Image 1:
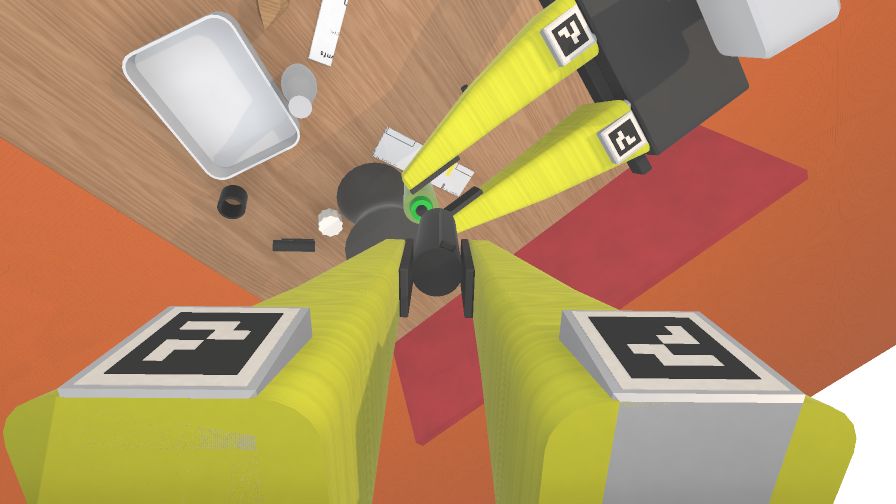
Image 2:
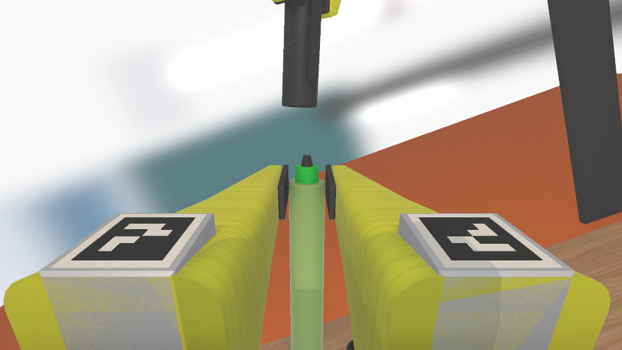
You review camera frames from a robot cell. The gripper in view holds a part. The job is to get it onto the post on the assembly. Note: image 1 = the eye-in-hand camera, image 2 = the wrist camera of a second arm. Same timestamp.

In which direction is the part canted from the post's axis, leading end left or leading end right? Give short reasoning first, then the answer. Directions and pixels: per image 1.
Leading end at (437, 225)
50 mm back along its center line: (436, 269)
If it were straight, that would be at (449, 269)
The difference has a component of 12.3 px left
At about 3.3 px/mm, that's 12.3 / 3.3 = 3.7 mm
Its rear end leans asin(3.7 / 50) = 4° that way, so its leading end points right
Answer: Right
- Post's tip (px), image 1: (422, 213)
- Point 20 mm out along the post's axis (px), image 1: (423, 224)
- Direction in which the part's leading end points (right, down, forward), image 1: [-0.01, -0.31, 0.95]
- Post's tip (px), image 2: (306, 155)
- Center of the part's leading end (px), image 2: (299, 106)
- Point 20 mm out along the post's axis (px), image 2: (306, 111)
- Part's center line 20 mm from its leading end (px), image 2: (301, 58)
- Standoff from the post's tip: 21.9 mm
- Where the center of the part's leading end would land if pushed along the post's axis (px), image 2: (299, 156)
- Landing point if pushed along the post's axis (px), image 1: (434, 213)

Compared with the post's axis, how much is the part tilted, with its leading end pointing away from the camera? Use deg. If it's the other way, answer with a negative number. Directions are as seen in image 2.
-3

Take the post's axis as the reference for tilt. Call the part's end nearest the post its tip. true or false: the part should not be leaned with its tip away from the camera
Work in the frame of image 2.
false

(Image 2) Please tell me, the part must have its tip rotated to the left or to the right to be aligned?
To the right.

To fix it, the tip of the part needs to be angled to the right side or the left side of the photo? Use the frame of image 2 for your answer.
It needs to be angled to the right side.
